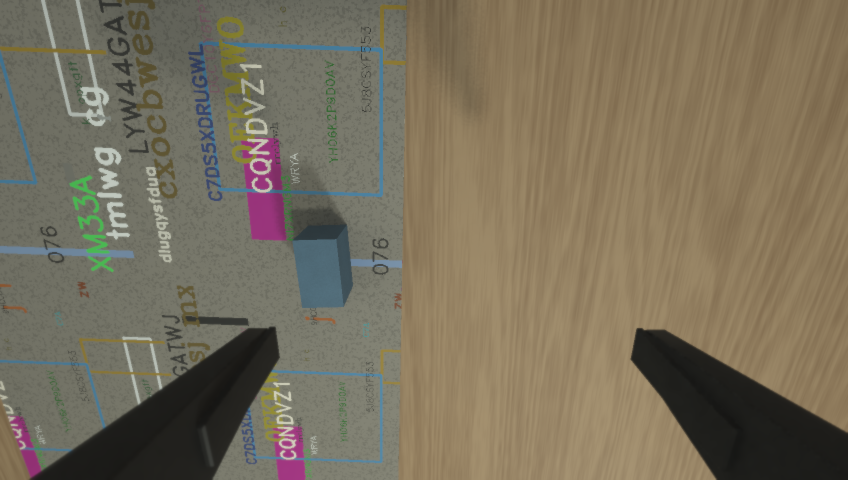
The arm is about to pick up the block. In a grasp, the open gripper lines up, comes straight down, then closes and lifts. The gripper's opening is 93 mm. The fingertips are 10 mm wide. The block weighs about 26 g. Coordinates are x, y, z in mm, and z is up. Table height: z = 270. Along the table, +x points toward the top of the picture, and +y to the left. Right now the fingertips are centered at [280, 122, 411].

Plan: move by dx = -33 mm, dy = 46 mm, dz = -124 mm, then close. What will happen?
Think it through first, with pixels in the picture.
Open fingertips: [284, 271] and [440, 272]
Their height above the table: 17 mm
Way in: clear.
The fingers overlap it by 12 mm from their tips.
Width at the pads: 24 mm
Once gripped, the pads press on it head-on.
Weight: about 26 g
Center of mass: [325, 265], 3 mm horizontally from the middle of where it's gripped
The pads can hold that.
Answer: It's held firmly, and lifts cleanly.

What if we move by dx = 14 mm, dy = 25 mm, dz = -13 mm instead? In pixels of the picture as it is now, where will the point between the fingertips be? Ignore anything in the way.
[362, 274]

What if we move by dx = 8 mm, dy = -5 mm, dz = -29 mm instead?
[464, 270]
